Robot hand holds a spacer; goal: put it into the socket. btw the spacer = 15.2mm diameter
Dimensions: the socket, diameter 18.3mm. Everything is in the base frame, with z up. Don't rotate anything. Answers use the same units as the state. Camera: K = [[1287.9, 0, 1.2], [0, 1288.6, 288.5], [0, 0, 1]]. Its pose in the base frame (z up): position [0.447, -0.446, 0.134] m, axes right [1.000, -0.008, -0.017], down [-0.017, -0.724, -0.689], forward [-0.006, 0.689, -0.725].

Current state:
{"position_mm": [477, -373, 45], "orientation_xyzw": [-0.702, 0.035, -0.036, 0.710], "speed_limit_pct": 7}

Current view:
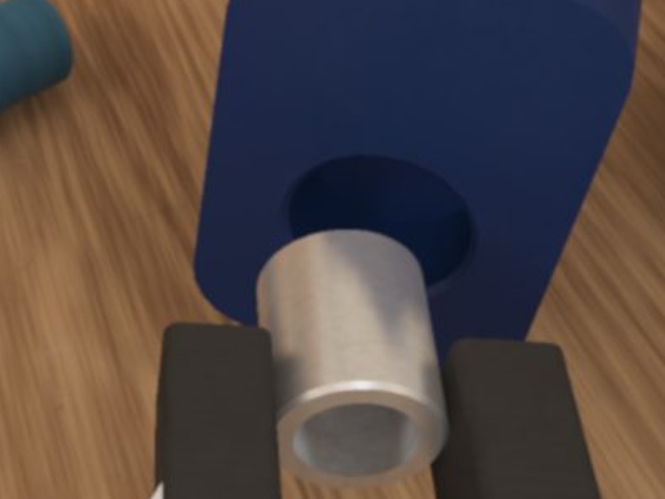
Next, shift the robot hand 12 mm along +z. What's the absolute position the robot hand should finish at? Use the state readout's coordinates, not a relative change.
[477, -373, 57]
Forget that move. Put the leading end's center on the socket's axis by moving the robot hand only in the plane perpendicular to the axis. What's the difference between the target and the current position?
[2, -1, -3]
